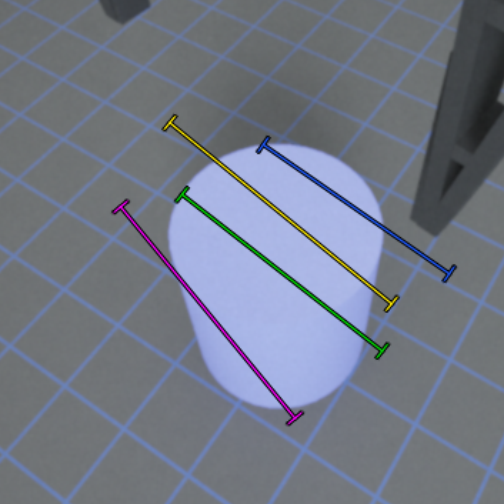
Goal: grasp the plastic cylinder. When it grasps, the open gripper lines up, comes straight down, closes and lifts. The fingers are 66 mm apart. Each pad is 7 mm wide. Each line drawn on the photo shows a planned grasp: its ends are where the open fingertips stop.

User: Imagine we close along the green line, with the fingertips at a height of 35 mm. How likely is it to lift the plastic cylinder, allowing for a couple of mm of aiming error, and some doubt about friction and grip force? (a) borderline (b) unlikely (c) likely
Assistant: c
